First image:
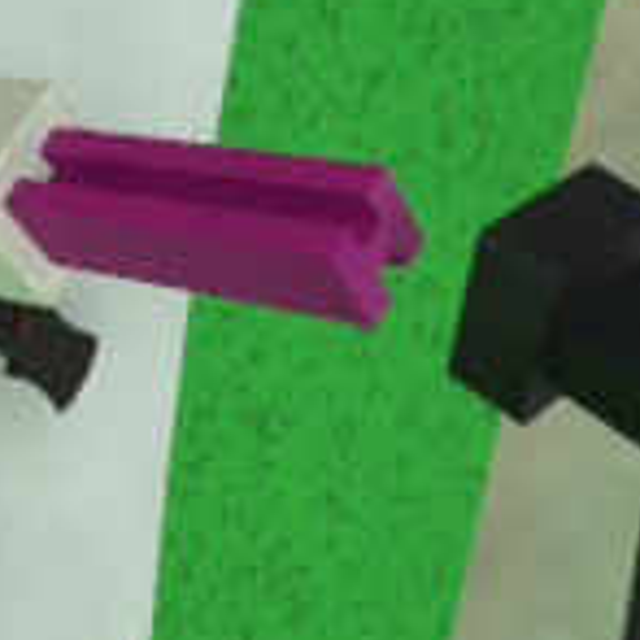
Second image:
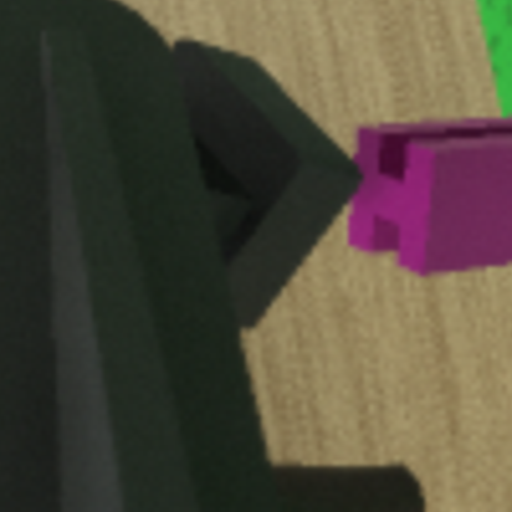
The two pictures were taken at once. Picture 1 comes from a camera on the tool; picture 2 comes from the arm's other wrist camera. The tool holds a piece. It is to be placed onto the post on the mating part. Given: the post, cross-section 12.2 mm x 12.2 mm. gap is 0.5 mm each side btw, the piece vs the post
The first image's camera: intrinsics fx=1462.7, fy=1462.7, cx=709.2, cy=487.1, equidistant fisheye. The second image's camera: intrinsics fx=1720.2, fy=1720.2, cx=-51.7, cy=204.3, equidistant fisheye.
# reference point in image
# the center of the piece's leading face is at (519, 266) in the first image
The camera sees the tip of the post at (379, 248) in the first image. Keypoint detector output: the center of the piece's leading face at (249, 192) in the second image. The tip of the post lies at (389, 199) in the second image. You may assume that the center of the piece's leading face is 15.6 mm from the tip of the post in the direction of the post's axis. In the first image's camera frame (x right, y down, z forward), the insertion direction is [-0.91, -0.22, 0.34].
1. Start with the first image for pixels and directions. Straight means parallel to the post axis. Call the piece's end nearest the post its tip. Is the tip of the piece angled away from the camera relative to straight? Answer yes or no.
no
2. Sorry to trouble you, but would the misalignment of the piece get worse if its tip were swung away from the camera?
No
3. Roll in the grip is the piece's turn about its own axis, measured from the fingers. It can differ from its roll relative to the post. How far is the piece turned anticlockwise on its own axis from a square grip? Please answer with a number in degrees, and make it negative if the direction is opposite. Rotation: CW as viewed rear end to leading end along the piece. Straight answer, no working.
-1
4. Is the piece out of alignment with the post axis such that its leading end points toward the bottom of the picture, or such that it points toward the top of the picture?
Up
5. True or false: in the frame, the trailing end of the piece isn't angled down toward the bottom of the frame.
False
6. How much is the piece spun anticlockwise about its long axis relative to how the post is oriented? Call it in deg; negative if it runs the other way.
-25
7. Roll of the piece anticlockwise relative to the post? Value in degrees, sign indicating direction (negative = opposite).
-25
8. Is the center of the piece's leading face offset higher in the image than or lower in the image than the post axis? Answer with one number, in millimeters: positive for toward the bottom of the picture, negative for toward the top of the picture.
-0.6
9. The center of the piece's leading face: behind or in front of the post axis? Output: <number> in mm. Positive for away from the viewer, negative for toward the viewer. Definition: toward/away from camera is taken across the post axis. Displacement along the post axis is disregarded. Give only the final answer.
2.0
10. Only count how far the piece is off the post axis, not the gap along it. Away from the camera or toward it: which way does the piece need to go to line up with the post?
toward
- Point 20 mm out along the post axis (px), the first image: (547, 277)
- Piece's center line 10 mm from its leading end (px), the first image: (598, 318)
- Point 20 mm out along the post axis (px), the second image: (218, 214)
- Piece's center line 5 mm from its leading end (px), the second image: (215, 185)
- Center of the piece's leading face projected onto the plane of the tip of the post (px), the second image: (380, 181)
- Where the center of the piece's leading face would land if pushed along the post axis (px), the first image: (391, 244)
